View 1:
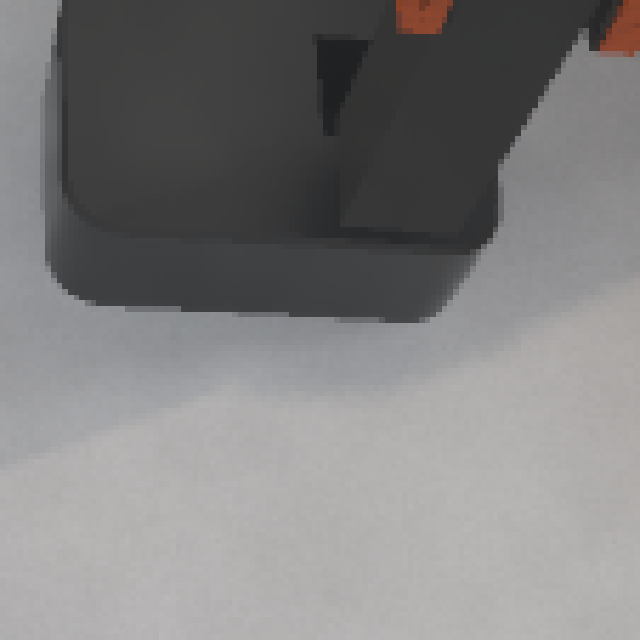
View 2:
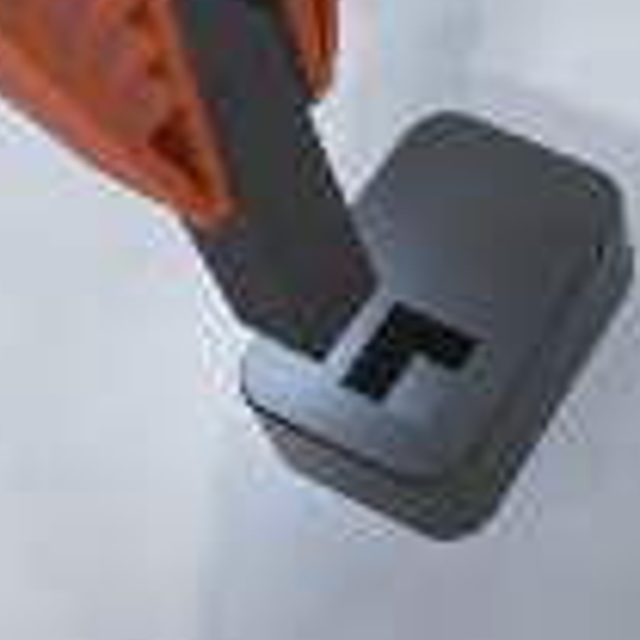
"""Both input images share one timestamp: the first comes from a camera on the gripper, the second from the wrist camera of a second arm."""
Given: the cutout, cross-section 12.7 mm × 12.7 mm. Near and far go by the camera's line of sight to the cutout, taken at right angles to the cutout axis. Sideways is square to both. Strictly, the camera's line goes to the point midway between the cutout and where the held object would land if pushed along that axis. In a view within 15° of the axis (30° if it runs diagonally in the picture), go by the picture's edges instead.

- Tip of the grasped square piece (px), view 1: [396, 177]
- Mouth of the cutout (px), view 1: [375, 88]
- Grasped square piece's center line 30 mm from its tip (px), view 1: [476, 24]
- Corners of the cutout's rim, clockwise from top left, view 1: [314, 35], [425, 44], [436, 142], [322, 134]
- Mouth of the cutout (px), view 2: [409, 362]
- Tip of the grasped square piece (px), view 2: [310, 303]
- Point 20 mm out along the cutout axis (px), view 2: [376, 284]
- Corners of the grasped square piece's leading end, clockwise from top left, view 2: [299, 244], [381, 284], [321, 366], [238, 323]
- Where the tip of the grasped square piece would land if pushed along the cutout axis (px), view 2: [318, 320]
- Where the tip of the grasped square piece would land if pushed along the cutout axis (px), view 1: [386, 196]

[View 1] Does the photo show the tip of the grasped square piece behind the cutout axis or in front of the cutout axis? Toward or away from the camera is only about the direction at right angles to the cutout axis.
In front

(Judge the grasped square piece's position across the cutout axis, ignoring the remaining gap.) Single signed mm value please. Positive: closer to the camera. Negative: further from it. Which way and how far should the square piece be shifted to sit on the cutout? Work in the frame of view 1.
-12

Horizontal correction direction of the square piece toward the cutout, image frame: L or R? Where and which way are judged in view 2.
R

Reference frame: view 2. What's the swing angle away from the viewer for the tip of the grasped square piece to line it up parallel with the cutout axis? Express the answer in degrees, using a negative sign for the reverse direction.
0.0
